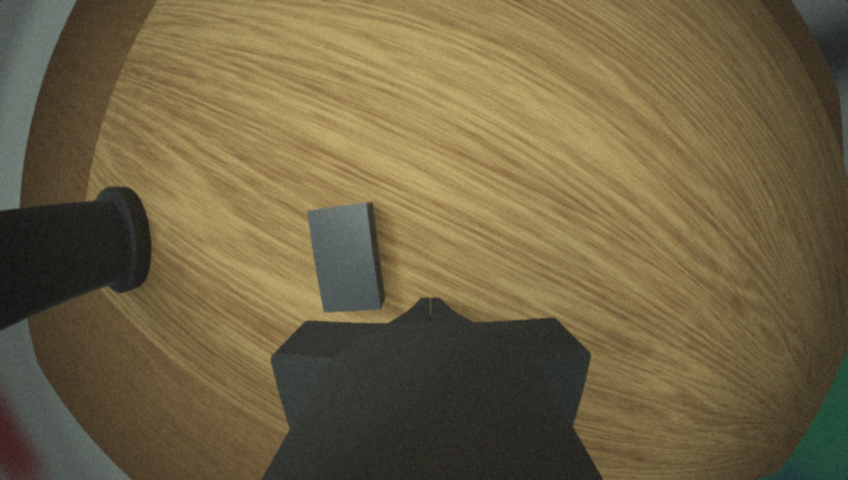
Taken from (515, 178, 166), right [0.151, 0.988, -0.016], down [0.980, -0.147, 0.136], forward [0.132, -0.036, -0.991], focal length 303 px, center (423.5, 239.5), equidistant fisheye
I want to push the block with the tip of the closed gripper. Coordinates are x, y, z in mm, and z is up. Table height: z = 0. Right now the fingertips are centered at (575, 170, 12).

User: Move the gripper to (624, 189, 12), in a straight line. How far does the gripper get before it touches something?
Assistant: All the way

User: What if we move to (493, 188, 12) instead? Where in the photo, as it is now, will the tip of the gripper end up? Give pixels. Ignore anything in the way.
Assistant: (441, 153)

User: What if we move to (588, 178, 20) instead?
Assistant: (449, 338)
